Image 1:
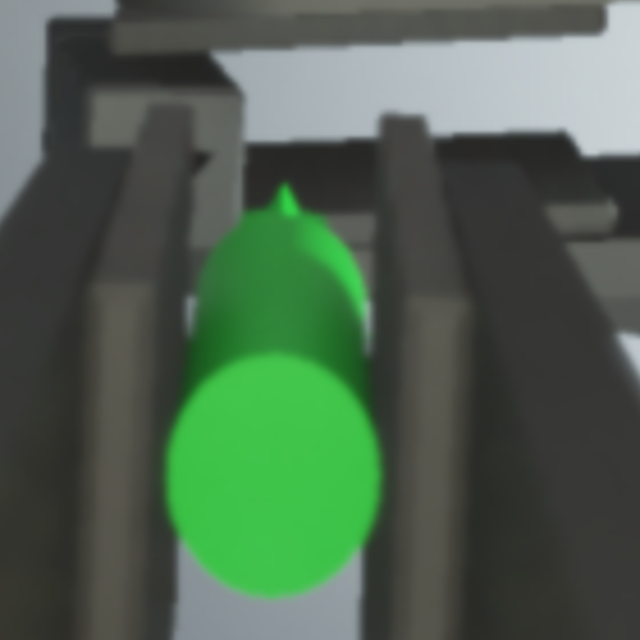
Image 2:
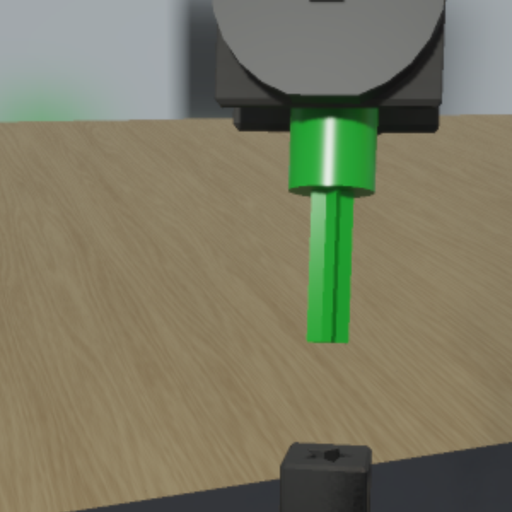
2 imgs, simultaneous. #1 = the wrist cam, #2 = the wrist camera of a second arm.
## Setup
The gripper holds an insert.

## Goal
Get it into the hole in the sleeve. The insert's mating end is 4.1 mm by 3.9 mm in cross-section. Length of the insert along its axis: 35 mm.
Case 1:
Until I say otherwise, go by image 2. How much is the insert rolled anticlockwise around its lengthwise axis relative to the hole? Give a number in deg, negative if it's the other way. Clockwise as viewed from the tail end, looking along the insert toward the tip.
0.0
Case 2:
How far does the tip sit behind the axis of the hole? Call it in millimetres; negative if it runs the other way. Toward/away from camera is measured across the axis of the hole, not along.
-4.0
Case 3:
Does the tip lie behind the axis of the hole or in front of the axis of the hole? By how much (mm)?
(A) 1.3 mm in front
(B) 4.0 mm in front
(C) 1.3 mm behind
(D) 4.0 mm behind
B
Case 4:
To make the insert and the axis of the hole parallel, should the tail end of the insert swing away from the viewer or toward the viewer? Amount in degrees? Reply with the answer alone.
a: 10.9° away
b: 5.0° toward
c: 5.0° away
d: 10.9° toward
d
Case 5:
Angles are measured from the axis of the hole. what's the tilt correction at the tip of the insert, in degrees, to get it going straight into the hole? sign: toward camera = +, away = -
-10.9°
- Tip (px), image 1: [282, 228]
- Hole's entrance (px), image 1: [164, 171]
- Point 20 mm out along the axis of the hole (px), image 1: [224, 269]
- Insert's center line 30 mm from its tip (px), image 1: [274, 430]
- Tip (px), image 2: [326, 342]
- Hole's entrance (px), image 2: [327, 454]
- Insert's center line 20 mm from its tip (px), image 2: [333, 133]
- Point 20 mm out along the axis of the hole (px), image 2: [332, 258]
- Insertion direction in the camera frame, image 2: [-0.02, 0.98, 0.20]
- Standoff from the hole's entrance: 12.3 mm
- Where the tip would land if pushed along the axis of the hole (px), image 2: [323, 465]
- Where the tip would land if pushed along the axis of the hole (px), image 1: [240, 172]
